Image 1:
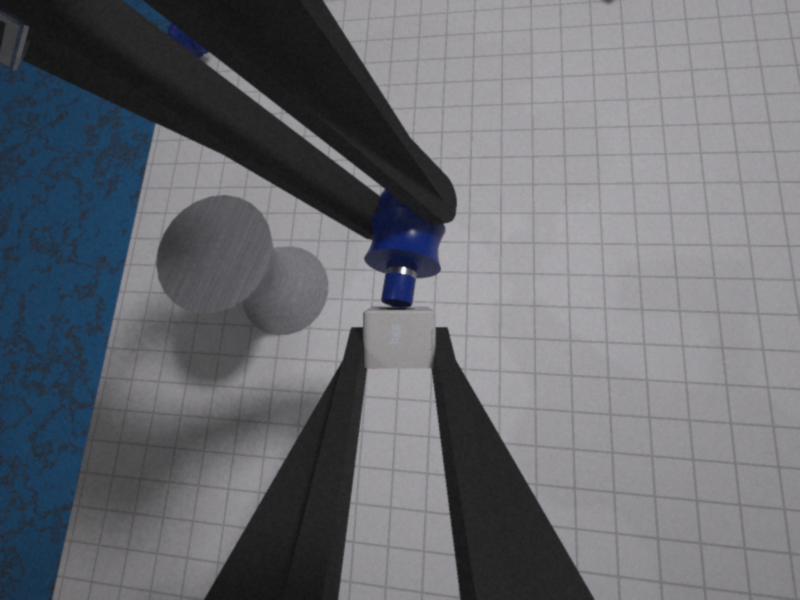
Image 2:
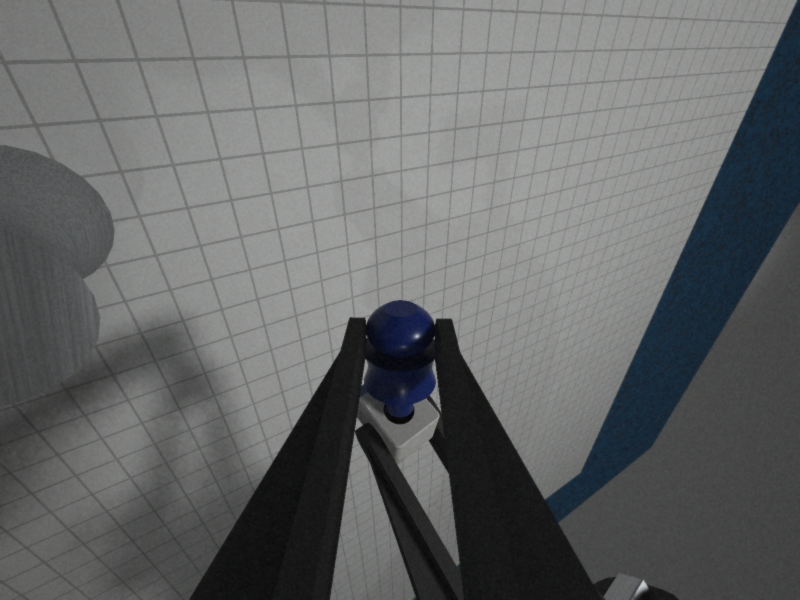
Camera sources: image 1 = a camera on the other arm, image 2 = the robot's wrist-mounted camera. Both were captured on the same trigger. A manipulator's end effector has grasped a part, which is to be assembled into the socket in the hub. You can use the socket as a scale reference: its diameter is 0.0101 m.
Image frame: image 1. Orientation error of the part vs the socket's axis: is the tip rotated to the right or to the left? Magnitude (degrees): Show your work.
Tip at (396, 303)
30 mm back along its center line: (409, 215)
If it were straight, that would be at (396, 204)
The difference has a component of 13.7 px to the right
At about 3.17 px/mm, that's 13.7 / 3.17 = 4.3 mm
Its rear end leans asin(4.3 / 30) = 8° that way, so its tip points to the left
Answer: 8° left
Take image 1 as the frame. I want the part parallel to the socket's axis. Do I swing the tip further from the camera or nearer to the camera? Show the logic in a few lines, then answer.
If it were straight, the part would be seen about 88° from end-on
It's seen about 105° from end-on
Its rear end leans 105 - 88 = 17° further from the camera, so its tip points nearer to the camera
Answer: further
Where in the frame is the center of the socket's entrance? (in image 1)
(396, 308)
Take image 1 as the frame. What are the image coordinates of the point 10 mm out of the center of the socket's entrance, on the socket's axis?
(396, 276)
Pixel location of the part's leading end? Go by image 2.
(399, 407)
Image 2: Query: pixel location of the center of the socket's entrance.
(399, 409)
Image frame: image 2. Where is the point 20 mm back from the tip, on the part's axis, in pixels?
(400, 362)
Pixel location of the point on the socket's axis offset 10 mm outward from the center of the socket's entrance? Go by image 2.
(401, 395)
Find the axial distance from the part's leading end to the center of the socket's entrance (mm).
1.7
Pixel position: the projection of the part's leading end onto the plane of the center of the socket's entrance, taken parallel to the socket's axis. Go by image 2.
(399, 409)
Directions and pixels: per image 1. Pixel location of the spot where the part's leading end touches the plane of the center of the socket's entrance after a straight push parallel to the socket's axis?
(396, 308)
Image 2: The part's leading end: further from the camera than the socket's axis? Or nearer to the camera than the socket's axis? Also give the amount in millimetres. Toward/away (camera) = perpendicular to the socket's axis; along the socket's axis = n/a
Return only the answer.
0.1 mm nearer
